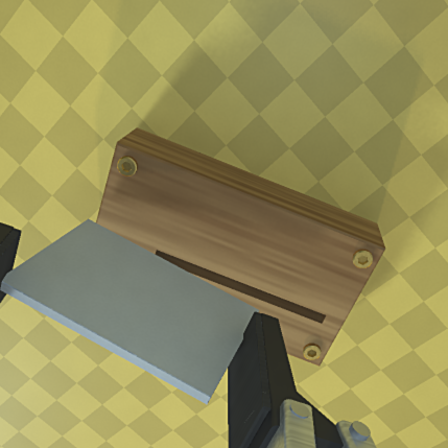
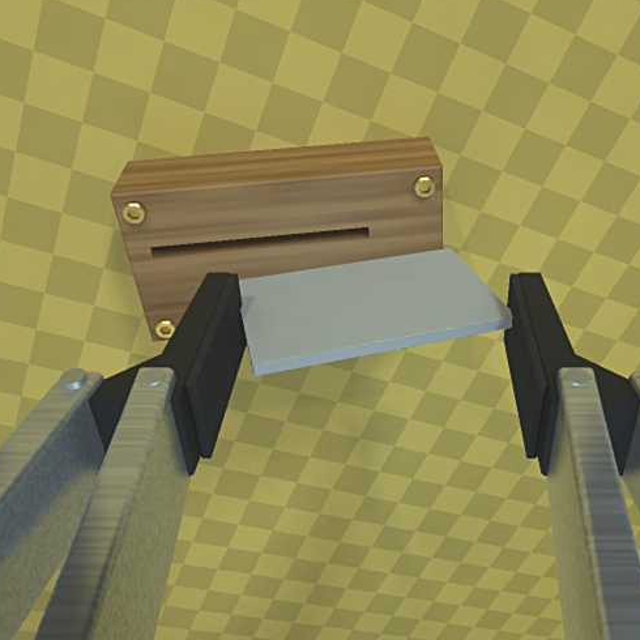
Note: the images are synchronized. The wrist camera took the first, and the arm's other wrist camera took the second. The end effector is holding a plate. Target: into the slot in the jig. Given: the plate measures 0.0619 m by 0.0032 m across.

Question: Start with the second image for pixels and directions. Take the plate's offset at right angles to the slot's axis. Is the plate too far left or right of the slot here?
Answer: right
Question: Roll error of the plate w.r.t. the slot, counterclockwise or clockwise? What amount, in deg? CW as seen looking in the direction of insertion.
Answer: 2° clockwise
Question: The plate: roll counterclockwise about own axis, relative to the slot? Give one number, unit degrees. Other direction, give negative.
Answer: -2
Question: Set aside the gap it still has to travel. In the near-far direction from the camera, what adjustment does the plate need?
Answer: Move it nearer the camera.
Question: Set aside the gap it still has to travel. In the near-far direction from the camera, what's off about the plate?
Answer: It's too far from the camera.
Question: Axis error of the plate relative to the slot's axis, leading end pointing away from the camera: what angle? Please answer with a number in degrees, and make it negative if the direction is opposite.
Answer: 7
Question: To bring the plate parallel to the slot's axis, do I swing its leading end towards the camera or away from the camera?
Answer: towards
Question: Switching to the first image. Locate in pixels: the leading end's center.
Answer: (171, 267)
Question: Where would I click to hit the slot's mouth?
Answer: (240, 287)
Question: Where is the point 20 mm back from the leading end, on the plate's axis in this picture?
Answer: (143, 297)
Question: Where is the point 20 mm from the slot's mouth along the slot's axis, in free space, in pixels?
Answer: (233, 316)
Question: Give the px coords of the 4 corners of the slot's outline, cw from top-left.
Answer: (156, 249), (326, 315), (321, 323), (153, 258)
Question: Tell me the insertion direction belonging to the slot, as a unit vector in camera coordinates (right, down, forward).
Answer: [0.13, -0.46, 0.88]
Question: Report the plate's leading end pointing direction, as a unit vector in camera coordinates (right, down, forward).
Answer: [0.33, -0.47, 0.82]
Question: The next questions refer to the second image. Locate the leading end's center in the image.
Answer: (347, 268)
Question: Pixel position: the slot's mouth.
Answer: (261, 242)
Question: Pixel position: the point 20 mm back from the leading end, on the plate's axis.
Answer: (365, 299)
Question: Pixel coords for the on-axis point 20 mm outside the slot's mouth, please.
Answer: (258, 278)
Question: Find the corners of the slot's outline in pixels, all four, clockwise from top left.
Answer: (150, 247), (368, 226), (369, 237), (153, 258)
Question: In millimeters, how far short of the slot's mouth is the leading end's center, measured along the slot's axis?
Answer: 12.5 mm
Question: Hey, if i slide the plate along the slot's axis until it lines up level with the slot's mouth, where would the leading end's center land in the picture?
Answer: (344, 246)
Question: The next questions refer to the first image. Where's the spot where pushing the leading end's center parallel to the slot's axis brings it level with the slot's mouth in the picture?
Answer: (179, 251)
